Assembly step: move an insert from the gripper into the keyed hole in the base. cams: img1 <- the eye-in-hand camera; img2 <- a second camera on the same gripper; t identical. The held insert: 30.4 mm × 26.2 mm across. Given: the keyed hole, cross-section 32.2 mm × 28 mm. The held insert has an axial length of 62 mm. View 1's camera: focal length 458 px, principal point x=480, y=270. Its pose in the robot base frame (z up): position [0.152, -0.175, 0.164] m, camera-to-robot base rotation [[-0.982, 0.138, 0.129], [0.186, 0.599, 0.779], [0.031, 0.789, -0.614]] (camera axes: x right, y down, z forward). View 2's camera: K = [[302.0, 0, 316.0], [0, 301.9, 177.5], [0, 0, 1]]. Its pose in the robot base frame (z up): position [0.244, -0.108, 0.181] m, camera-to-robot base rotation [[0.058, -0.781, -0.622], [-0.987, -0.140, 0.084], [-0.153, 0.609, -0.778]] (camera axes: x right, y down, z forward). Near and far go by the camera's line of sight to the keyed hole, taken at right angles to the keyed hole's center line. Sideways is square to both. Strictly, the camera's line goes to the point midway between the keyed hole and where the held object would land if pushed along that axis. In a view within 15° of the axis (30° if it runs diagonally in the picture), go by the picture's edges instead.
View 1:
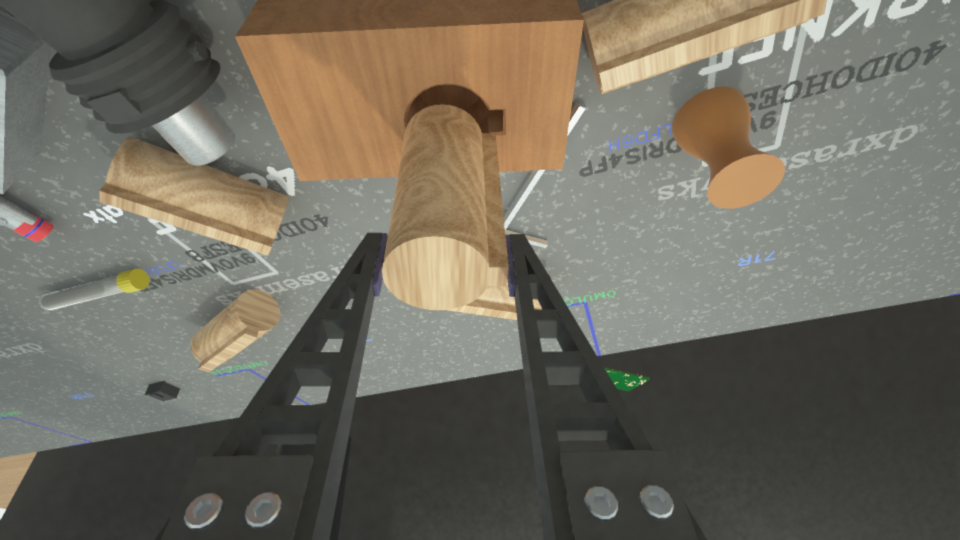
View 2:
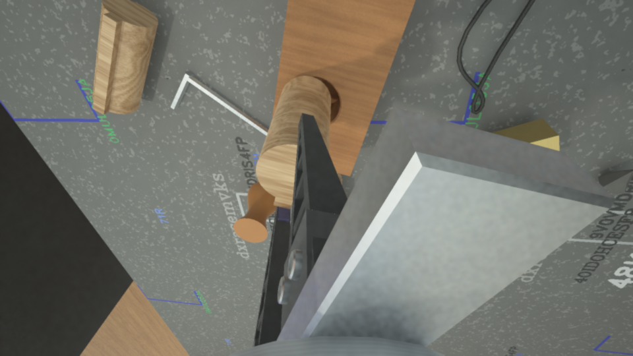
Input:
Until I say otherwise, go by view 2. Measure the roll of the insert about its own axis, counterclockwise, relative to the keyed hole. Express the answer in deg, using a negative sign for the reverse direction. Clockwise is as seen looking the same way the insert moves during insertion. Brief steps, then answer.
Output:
Across its leading end, its midline runs from x=281, y=93 to x=329, y=107
Matched to the keyed hole, that would run from x=281, y=95 to x=330, y=106
So it's rolled about 4° clockwise
=> -4

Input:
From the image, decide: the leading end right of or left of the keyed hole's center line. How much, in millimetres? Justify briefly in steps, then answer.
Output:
Leading end at x=305, y=100, keyed hole at x=314, y=103
Gap along the axis ≈ 3.1 mm
Pushed straight in, it lands at x=306, y=98
Its miss has a component of 8.7 px left
Scale that way ≈ 1.89 px/mm
Offset = 8.7 / 1.89 = 4.6 mm
=> 4.6 mm left

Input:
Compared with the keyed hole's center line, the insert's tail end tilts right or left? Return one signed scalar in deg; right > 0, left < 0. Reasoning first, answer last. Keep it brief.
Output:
Leading end at x=305, y=100
50 mm back along its center line: x=295, y=155
If it were straight, that would be at x=282, y=152
The difference has a component of 12.7 px right
At about 2.56 px/mm, that's 12.7 / 2.56 = 5.0 mm
Its tail end leans asin(5.0 / 50) = 6° that way, so its leading end points left
=> 6

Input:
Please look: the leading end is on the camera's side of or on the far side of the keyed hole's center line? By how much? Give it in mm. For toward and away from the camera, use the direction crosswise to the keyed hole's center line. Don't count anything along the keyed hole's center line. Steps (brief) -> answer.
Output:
View 2: leading end at x=305, y=100, keyed hole at x=314, y=103
View 1: leading end at x=443, y=141, keyed hole at x=449, y=124
Let g be the gap along the axis, d the offset away from view 2's camera, and s the offset to the right in view 2
s ≈ -4.6 mm
In view 2 it looks 0.0 mm out along the axis: 0.44 g + 0.9 d + 0.03 s = 0.0
In view 1 it looks 5.5 mm out along the axis: 0.57 g + 0.05 d - 0.82 s = 5.5
Solving: g = 3.2 mm, d = -1.4 mm
=> 1.4 mm to the camera's side
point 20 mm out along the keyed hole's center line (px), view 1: x=448, y=163
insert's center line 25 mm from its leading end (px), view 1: x=441, y=185
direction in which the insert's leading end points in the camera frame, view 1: [-0.03, -0.72, 0.69]
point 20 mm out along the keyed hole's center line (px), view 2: x=307, y=121
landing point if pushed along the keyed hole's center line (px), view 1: x=443, y=135
